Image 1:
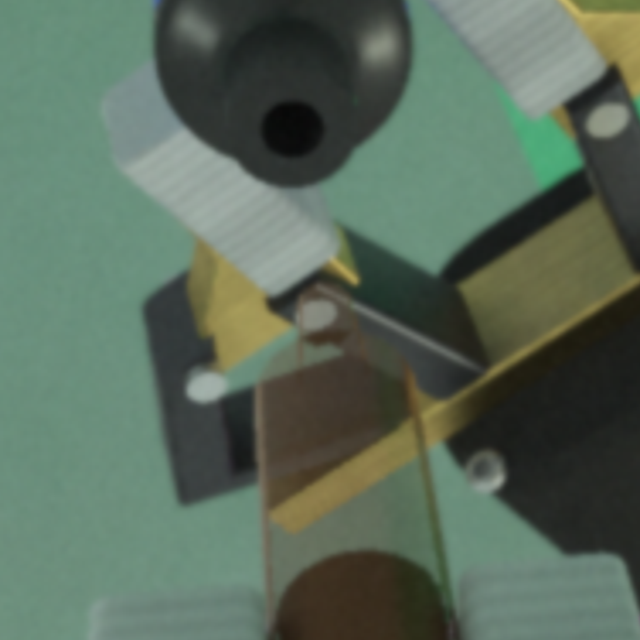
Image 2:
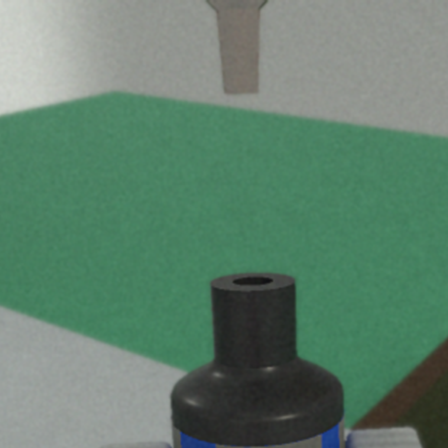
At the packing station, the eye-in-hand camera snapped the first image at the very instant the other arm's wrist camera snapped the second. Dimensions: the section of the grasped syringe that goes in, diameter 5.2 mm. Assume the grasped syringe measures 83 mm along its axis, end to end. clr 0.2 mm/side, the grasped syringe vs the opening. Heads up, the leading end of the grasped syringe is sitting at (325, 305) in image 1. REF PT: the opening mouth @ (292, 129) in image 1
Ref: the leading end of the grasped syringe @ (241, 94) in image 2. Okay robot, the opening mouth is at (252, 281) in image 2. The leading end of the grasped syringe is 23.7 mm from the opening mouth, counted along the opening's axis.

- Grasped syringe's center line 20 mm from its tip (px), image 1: (343, 462)
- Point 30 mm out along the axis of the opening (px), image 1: (311, 317)
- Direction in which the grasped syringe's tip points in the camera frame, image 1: [-0.12, -0.55, 0.83]
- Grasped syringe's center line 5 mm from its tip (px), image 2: (239, 50)
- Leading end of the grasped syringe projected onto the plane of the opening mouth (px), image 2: (248, 286)
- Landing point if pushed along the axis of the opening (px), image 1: (308, 159)
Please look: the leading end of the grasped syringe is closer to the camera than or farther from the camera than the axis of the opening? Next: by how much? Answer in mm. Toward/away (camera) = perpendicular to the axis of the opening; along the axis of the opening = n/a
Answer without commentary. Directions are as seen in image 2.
3 mm closer
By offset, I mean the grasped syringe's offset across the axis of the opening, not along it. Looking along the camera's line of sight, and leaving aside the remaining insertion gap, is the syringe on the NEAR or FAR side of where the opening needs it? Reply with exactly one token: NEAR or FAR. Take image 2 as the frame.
NEAR
